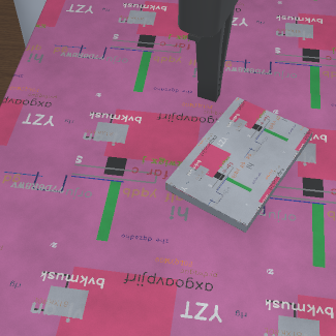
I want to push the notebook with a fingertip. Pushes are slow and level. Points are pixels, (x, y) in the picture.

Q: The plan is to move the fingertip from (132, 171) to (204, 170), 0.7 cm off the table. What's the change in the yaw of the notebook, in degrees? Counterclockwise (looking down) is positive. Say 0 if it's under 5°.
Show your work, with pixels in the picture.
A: In the picture, it goes mostly right.
The center of mass is at (241, 159).
The push's line passes below the center of mass.
Pushing right, below the center of mass, turns it counterclockwise.
Answer: 15
